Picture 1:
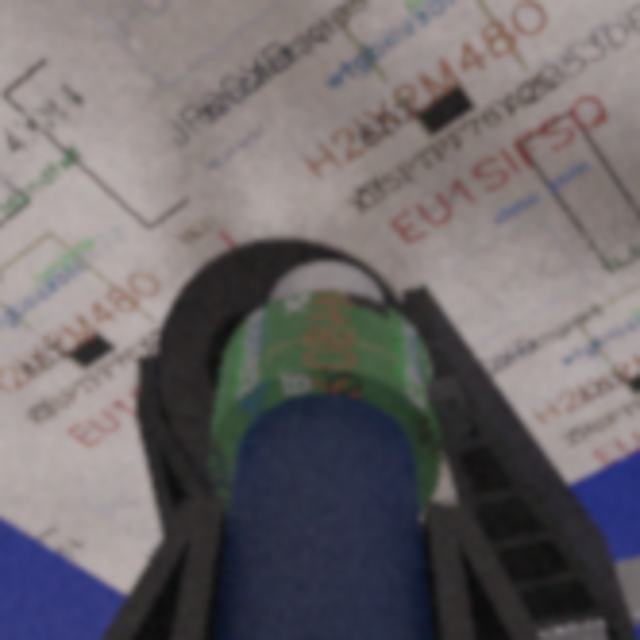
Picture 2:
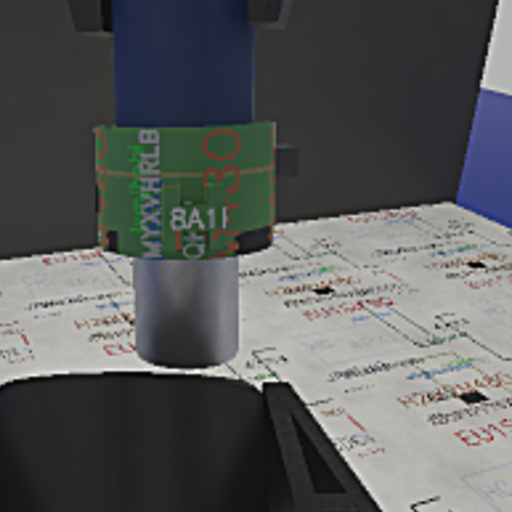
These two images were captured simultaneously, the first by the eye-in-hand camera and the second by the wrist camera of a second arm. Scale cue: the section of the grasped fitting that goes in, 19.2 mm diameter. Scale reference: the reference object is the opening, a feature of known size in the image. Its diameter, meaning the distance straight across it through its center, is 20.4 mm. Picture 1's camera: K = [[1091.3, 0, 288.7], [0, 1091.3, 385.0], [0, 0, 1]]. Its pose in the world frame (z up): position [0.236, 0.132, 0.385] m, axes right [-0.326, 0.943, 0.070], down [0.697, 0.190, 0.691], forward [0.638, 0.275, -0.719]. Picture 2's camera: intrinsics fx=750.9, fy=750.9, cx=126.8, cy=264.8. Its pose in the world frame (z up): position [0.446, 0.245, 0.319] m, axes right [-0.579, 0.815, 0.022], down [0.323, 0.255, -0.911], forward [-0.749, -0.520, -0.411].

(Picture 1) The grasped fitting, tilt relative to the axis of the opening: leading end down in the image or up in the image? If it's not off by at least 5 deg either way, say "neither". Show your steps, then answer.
Leading end at (326, 311)
50 mm back along its center line: (324, 507)
If it were straight, that would be at (281, 321)
The difference has a component of 190.8 px down in the image
At about 8.04 px/mm, that's 190.8 / 8.04 = 23.7 mm
Its tail end leans asin(23.7 / 50) = 28° that way, so its leading end points up in the image
Answer: Up
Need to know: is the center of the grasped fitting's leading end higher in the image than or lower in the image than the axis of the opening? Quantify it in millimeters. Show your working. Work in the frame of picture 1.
Leading end at (326, 311), opening at (263, 363)
Gap along the axis ≈ 7.9 mm
Pushed straight in, it lands at (331, 310)
Its miss has a component of 53.6 px up in the image
Scale that way ≈ 5.77 px/mm
Offset = 53.6 / 5.77 = 9.3 mm
Answer: Higher, 9.3 mm
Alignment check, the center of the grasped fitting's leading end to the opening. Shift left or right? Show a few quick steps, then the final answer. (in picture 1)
Leading end at (326, 311), opening at (263, 363)
Gap along the axis ≈ 7.9 mm
Pushed straight in, it lands at (331, 310)
Its miss has a component of 68.6 px right
Scale that way ≈ 5.71 px/mm
Offset = 68.6 / 5.71 = 12.0 mm
Answer: Left
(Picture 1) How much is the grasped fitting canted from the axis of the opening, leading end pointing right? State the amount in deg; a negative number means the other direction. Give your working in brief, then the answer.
Leading end at (326, 311)
50 mm back along its center line: (324, 507)
If it were straight, that would be at (281, 321)
The difference has a component of 37.1 px right
At about 8.03 px/mm, that's 37.1 / 8.03 = 4.6 mm
Its tail end leans asin(4.6 / 50) = 5° that way, so its leading end points left
Answer: -5
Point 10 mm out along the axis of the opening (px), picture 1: (253, 367)
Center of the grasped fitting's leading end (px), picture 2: (186, 352)
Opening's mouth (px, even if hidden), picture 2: (110, 390)
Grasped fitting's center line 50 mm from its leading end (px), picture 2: (183, 75)
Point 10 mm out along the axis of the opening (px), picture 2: (111, 334)
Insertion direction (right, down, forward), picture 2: [0.00, 0.96, -0.28]
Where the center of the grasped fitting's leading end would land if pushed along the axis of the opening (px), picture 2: (187, 394)
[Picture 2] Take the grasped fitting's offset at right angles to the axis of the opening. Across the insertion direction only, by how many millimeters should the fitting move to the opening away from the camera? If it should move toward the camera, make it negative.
-6.5 mm
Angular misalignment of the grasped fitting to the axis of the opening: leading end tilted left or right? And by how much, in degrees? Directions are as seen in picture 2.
Right, 1 deg
